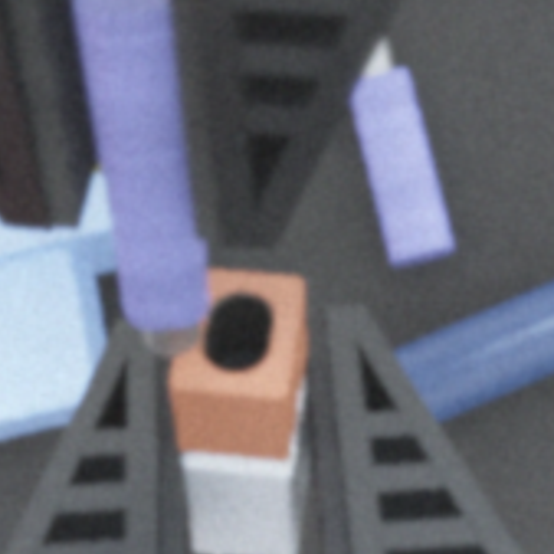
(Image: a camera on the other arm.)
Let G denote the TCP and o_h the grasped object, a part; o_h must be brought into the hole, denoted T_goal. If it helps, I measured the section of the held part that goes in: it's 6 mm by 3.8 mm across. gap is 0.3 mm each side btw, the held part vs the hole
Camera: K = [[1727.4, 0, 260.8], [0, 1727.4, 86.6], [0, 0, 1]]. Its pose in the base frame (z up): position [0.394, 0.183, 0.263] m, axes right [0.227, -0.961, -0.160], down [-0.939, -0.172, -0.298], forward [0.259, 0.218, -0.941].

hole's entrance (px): (238, 331)
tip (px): (171, 321)
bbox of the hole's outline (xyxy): [204, 293, 272, 371]
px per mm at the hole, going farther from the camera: 12.1
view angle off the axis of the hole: 36 degrees
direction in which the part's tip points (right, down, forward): [0.03, 0.64, 0.77]

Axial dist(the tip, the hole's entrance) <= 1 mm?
yes
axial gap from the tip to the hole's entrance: 0.3 mm
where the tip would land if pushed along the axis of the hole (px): (172, 324)

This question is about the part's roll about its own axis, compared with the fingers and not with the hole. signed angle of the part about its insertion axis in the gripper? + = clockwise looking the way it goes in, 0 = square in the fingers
-13°

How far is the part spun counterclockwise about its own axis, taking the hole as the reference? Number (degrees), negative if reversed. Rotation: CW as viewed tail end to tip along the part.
13

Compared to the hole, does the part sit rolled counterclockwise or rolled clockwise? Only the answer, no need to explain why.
counterclockwise

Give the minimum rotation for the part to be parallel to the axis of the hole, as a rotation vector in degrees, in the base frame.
[-2, 3, 1]

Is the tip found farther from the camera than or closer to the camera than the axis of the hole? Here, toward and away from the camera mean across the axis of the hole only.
farther

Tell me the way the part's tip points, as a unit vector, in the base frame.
[-0.40, 0.03, -0.92]

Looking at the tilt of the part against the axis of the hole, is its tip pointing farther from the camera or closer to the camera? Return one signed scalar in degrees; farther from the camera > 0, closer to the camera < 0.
4

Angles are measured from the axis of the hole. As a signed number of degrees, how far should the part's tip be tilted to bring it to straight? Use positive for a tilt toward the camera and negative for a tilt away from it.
+4°

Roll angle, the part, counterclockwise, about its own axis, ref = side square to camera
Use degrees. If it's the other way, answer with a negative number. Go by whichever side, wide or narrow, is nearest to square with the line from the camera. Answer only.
-3

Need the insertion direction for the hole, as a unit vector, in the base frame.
[-0.45, 0.00, -0.89]
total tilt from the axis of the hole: 4 degrees
